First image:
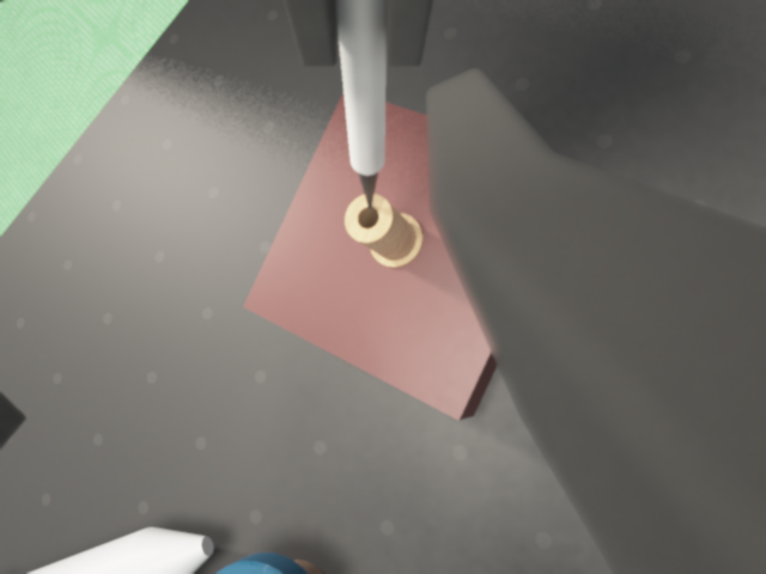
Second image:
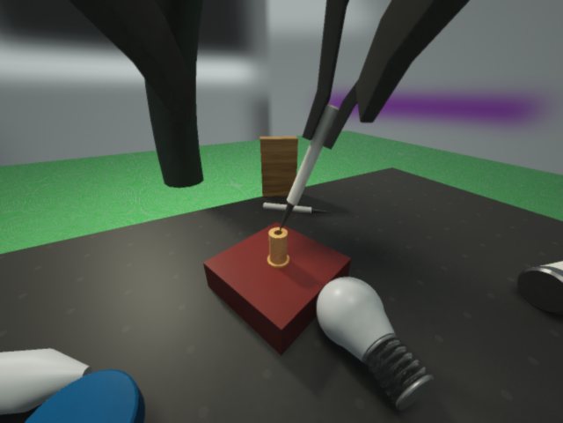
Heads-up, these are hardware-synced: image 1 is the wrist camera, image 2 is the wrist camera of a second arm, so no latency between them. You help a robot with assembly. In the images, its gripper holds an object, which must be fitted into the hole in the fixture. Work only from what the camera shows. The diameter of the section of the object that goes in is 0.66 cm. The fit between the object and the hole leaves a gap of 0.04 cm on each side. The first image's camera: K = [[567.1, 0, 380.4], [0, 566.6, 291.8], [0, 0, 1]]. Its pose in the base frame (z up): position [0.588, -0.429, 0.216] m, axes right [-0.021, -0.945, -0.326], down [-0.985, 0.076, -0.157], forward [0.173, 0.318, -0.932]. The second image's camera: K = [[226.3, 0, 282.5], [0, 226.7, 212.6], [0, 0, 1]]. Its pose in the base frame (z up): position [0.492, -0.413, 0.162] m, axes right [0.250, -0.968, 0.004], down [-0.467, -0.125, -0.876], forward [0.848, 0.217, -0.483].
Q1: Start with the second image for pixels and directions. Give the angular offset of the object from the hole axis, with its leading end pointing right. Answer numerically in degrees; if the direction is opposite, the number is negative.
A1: -20
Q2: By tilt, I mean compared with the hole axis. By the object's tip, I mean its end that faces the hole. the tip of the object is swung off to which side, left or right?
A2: left
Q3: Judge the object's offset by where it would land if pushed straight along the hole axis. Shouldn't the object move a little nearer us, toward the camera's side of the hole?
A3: Yes
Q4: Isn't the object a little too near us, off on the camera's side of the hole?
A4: No
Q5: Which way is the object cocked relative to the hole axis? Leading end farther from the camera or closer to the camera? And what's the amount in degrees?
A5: 3 deg closer
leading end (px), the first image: [369, 206]
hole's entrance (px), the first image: [368, 217]
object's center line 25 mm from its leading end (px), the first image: [368, 164]
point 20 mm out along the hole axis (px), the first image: [342, 197]
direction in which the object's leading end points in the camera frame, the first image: [0.00, 0.30, 0.95]
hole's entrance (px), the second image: [278, 232]
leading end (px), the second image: [280, 230]
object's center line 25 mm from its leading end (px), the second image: [291, 204]
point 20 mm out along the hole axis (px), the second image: [277, 211]
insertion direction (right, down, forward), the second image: [0.00, 0.88, 0.48]
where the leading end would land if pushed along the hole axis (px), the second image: [280, 230]
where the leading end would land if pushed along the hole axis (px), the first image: [370, 207]
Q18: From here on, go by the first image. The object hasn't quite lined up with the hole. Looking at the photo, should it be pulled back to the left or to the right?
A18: It should be pulled back to the left.
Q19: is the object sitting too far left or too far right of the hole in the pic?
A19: too far right
